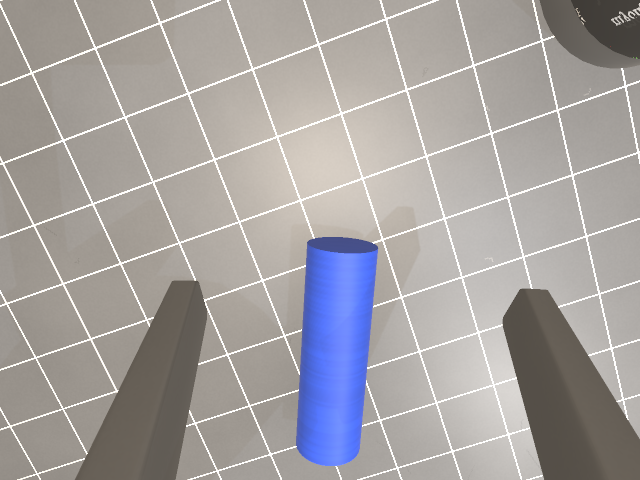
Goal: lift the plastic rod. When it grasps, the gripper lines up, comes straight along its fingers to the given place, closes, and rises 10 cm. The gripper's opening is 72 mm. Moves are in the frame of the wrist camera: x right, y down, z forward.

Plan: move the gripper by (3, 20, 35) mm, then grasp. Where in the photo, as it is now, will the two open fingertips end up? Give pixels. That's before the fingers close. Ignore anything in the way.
(242, 348) and (472, 353)

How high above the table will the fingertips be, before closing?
17 mm

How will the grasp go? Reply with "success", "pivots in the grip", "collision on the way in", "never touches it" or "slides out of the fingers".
success

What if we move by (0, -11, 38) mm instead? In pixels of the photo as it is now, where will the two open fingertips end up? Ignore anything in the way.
(234, 247) and (459, 252)
